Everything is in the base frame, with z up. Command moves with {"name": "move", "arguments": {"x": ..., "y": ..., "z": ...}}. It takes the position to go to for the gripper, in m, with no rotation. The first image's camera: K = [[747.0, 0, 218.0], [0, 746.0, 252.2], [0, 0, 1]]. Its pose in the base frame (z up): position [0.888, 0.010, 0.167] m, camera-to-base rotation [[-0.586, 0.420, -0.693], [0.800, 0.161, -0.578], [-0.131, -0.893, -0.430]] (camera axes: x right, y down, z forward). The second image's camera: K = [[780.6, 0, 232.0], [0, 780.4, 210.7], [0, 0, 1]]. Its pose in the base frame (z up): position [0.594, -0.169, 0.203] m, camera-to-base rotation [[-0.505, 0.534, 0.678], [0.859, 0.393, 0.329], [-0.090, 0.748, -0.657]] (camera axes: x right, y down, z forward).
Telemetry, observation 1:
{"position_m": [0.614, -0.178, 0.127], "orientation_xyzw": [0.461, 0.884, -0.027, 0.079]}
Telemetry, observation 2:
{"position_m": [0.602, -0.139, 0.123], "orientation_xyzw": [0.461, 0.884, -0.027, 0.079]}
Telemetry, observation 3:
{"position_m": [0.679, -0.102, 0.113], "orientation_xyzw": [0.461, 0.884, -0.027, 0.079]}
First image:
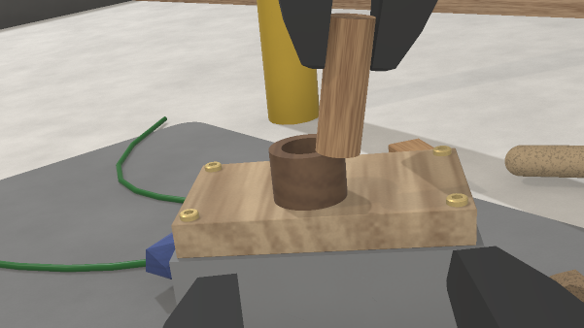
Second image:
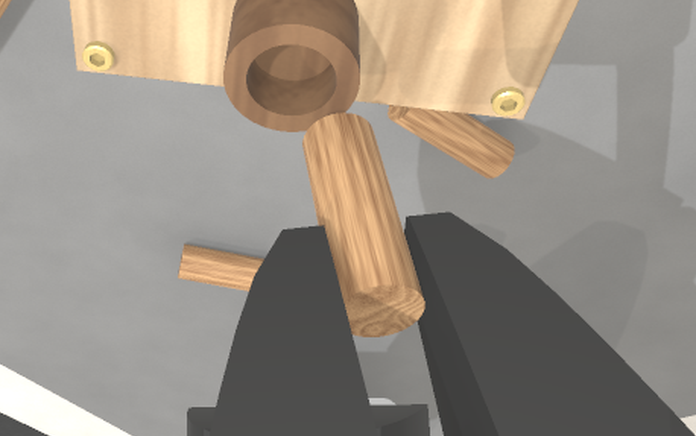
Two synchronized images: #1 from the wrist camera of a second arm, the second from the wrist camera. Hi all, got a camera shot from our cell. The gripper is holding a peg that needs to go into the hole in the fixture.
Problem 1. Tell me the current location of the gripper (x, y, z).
[0.679, -0.102, 0.113]
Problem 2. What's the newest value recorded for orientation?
[0.461, 0.884, -0.027, 0.079]
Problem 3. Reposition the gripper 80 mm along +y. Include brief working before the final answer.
Now at [0.679, -0.102, 0.113]
Move by [0.000, 0.080, 0.000]
x: 0.679 + 0.000 = 0.679
y: -0.102 + 0.080 = -0.022
z: 0.113 + 0.000 = 0.113
Final answer: {"name": "move", "arguments": {"x": 0.679, "y": -0.022, "z": 0.113}}
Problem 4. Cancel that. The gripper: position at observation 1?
[0.614, -0.178, 0.127]
